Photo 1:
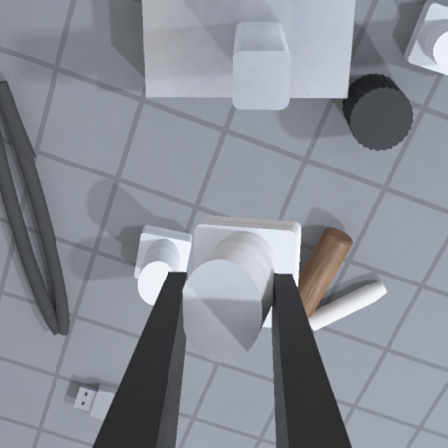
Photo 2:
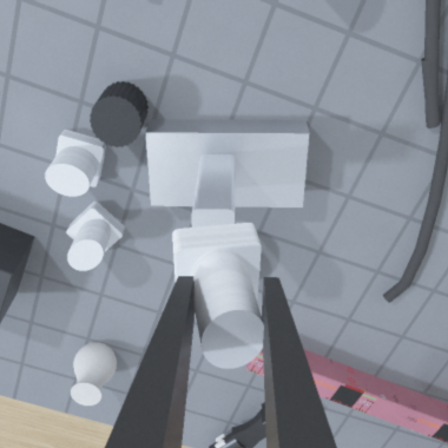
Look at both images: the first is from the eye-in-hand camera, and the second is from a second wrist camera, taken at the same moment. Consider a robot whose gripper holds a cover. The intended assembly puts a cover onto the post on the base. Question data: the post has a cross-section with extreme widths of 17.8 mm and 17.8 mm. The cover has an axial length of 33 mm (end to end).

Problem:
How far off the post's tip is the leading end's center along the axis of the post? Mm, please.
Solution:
72.0 mm
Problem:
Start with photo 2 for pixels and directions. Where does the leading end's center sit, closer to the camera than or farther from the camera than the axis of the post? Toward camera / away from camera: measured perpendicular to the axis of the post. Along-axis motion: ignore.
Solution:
closer
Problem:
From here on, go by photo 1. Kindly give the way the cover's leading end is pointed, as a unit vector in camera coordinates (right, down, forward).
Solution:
[0.23, -0.31, 0.92]
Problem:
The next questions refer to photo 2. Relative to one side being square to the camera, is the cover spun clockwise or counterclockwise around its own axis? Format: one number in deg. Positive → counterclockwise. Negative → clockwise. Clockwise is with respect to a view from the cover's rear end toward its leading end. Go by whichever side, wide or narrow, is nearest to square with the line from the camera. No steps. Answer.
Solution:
-11
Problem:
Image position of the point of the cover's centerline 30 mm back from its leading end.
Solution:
(231, 331)
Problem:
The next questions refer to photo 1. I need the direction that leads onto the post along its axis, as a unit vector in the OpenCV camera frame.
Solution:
[0.05, -0.47, 0.88]
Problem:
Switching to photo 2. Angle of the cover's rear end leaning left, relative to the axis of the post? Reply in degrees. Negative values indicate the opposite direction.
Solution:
-12
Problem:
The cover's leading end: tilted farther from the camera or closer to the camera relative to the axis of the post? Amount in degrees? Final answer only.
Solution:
closer, 8 deg
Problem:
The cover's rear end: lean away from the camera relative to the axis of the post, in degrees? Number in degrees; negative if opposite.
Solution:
+8
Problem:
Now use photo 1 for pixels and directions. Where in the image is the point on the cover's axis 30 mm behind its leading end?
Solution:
(224, 306)
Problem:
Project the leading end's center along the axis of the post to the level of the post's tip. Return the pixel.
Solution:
(249, 170)
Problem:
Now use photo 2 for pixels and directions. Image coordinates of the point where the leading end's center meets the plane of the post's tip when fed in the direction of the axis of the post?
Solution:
(220, 163)
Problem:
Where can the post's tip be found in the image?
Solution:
(213, 228)
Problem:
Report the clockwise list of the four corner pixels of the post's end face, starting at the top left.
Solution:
(191, 209), (234, 209), (234, 247), (192, 246)
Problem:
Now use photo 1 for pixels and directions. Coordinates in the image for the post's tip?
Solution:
(261, 80)
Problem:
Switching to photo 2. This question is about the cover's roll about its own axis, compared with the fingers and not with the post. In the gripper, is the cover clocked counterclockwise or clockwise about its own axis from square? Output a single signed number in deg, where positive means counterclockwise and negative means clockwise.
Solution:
-1
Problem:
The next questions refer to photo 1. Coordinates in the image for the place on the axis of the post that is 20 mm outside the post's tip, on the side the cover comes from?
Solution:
(262, 95)
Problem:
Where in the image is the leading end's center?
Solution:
(250, 265)
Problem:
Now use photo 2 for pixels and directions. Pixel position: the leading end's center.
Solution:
(213, 257)
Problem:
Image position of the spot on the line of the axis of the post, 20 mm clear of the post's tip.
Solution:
(211, 252)
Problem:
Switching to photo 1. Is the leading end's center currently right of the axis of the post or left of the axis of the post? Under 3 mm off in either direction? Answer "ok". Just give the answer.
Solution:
left
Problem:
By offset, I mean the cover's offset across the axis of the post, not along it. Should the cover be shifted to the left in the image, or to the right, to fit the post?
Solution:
It should be shifted to the right.
